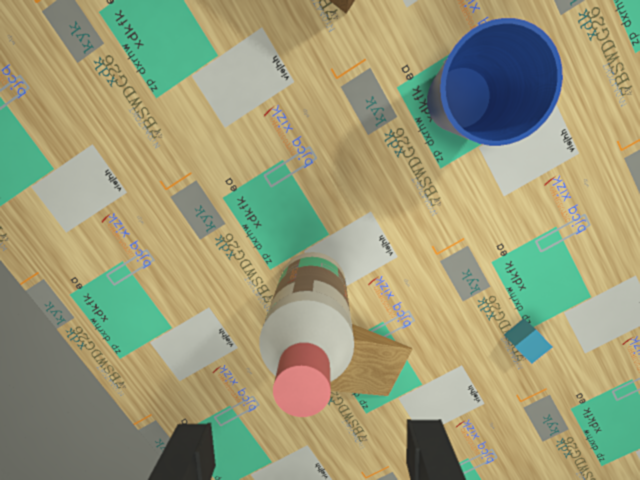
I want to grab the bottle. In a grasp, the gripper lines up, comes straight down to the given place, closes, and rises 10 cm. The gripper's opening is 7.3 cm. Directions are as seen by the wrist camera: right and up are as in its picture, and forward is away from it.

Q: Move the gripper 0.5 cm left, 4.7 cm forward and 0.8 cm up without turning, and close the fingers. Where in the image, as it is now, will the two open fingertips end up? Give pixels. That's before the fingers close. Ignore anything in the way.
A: (227, 379) and (374, 376)

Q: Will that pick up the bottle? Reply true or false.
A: true

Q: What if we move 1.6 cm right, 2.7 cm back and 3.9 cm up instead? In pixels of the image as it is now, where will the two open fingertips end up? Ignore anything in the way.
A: (243, 361) and (476, 356)

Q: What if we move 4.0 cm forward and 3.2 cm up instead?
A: (235, 336) and (388, 332)

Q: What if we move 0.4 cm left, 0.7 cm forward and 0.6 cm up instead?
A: (208, 421) and (392, 418)
